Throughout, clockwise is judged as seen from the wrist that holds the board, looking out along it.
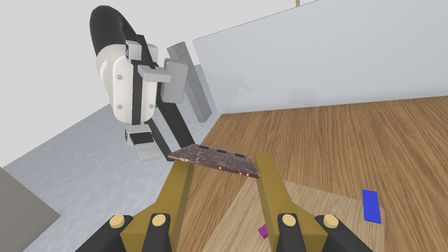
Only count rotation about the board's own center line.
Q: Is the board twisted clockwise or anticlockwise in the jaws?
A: Clockwise
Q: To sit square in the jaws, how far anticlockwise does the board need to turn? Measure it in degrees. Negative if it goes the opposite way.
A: 13
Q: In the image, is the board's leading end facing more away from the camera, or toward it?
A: Away
